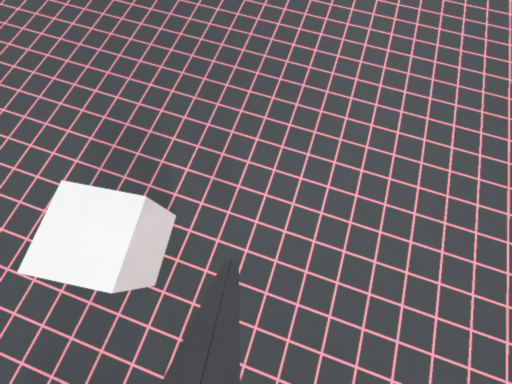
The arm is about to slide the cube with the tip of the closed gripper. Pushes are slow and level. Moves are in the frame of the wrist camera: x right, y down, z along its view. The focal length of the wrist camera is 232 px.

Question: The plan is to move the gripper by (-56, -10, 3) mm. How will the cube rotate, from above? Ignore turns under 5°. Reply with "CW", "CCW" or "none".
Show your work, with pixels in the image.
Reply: The push goes from (232, 262) to (118, 239).
In the image, it goes mostly left.
The center of mass is at (112, 238). Projected to the push's height, it's at (107, 237).
The push's line passes through the center of mass.
Pushing left, through the center of mass, slides it with almost no turn.
Answer: none
